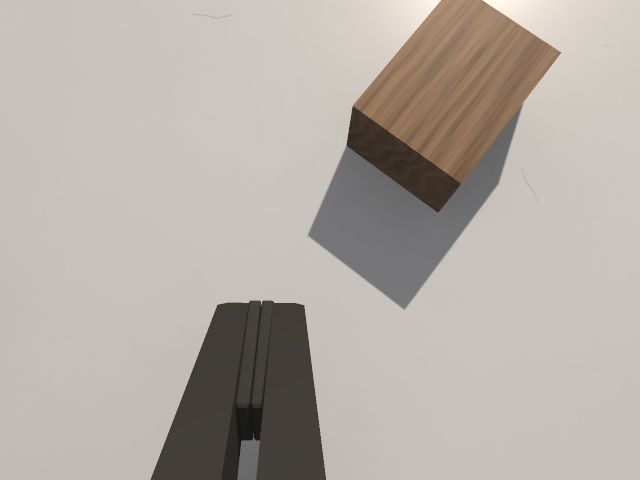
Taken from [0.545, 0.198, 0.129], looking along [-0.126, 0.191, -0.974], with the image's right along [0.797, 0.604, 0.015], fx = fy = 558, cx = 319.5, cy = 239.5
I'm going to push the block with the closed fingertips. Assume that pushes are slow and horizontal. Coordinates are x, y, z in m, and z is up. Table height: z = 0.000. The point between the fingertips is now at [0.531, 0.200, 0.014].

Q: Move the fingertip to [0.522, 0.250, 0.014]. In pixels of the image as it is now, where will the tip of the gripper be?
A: [369, 117]

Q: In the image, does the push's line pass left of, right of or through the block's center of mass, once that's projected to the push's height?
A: Left of it

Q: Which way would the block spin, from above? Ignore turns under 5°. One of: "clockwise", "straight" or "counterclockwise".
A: clockwise

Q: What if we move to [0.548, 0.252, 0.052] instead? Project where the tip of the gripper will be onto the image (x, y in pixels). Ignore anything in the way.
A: [544, 90]

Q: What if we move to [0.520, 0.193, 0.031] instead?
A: [181, 309]
